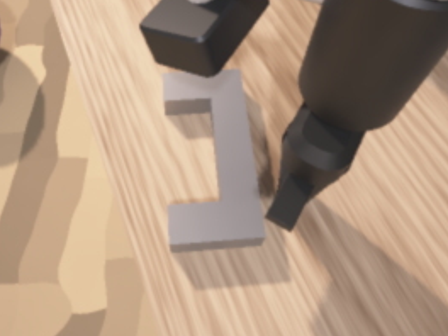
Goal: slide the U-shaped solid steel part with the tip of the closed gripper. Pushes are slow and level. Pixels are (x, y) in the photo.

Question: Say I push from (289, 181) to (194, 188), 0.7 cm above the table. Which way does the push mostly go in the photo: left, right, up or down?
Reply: left

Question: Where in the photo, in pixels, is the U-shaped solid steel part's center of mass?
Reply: (217, 152)

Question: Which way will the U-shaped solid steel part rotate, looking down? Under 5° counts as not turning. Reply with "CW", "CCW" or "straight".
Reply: CW
